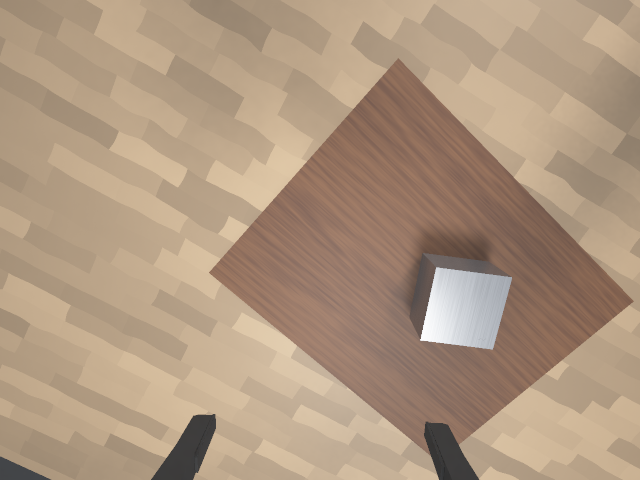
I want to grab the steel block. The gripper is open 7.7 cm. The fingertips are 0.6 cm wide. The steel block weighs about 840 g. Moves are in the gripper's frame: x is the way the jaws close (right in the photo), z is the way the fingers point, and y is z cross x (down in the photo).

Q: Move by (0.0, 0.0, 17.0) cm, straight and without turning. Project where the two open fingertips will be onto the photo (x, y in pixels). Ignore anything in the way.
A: (277, 273) and (370, 275)

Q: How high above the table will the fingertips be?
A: -1.0 cm

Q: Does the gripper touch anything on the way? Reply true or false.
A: true

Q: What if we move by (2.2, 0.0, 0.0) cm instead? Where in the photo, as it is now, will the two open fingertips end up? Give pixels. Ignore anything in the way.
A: (276, 422) and (485, 430)

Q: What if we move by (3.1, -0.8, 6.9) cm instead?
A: (309, 319) and (450, 324)
